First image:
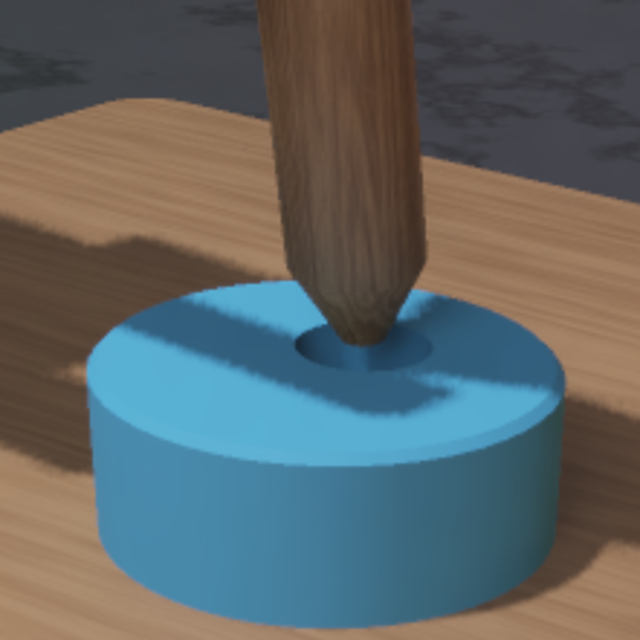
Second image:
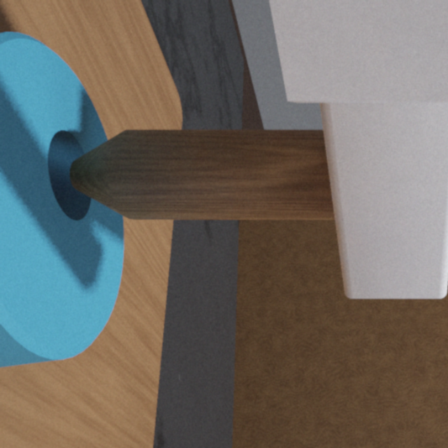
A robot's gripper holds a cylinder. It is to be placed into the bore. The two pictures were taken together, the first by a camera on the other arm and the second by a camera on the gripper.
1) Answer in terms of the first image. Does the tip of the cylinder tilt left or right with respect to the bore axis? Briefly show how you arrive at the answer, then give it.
Tip at (363,335)
50 mm back along its center line: (337,35)
If it were straight, that would be at (366,25)
The difference has a component of 29.0 px left
At about 6.64 px/mm, that's 29.0 / 6.64 = 4.4 mm
Its tail end leans asin(4.4 / 50) = 5° that way, so its tip points right
Final answer: right
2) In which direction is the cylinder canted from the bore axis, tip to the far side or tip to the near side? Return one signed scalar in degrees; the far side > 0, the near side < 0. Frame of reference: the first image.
7
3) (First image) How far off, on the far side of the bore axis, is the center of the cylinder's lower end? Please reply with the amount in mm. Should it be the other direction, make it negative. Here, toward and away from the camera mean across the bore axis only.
0.0
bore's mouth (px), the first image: (364,345)
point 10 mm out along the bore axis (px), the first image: (364,287)
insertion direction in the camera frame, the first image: [-0.07, 0.85, 0.52]
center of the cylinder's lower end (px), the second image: (78,174)
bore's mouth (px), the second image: (71,175)
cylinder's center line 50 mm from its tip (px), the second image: (274,174)
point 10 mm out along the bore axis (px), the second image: (111,171)
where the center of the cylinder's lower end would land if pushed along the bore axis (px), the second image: (71,175)
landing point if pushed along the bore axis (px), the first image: (363,345)
